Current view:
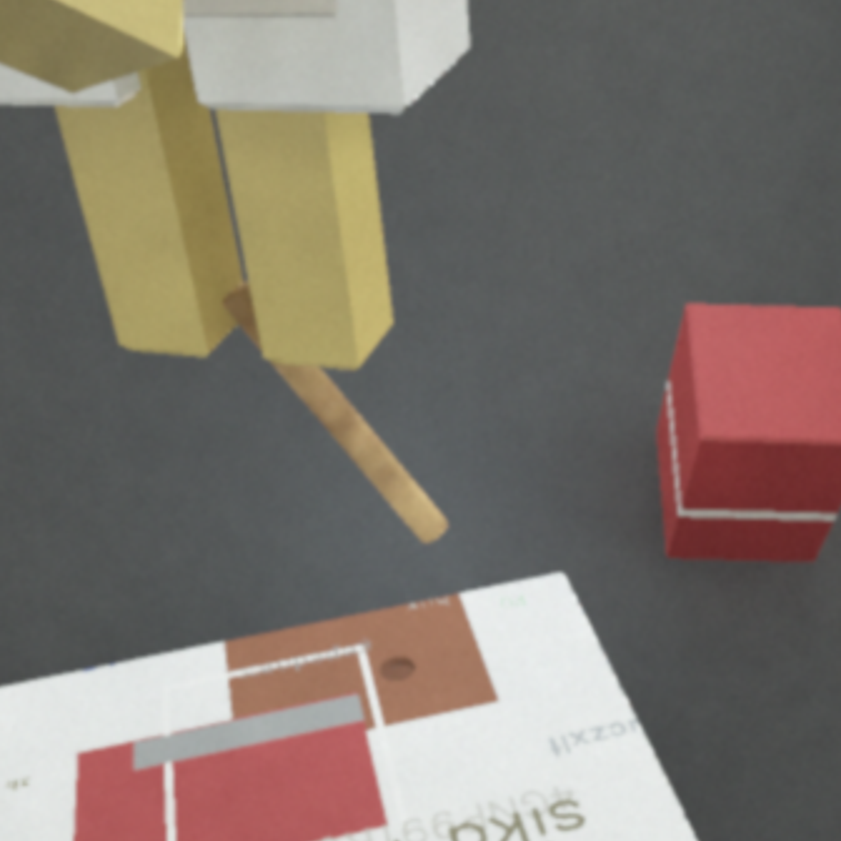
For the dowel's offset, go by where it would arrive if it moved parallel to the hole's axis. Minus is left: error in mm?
8.1 mm
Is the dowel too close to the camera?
Yes.
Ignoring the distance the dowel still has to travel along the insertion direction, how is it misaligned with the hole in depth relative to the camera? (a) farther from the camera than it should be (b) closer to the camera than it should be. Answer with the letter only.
b
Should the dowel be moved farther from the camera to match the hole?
Yes
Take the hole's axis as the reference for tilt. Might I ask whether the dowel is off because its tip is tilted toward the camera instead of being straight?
Yes
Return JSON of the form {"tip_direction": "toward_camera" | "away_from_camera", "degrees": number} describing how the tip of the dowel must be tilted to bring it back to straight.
{"tip_direction": "away_from_camera", "degrees": 16}
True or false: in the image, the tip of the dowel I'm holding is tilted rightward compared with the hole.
True
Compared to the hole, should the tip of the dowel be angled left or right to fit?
Left.
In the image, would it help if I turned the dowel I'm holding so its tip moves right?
No
